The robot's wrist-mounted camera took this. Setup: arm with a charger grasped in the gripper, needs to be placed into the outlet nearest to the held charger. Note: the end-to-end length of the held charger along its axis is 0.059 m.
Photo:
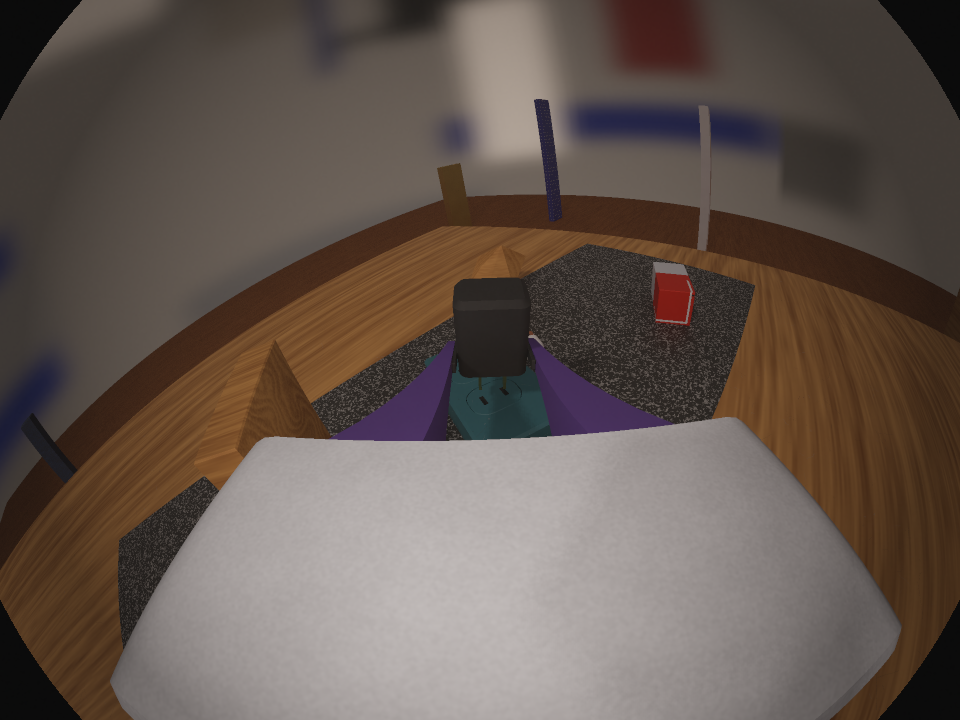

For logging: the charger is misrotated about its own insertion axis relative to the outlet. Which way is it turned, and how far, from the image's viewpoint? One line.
clockwise 25 degrees

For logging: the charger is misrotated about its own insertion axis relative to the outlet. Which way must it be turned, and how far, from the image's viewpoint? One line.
counterclockwise 25 degrees

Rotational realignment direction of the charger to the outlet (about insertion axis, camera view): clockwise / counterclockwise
counterclockwise

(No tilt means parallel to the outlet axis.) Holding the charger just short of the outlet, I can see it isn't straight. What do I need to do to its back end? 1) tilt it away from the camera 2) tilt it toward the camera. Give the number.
1

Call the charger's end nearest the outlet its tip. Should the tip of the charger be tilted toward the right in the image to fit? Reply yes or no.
yes
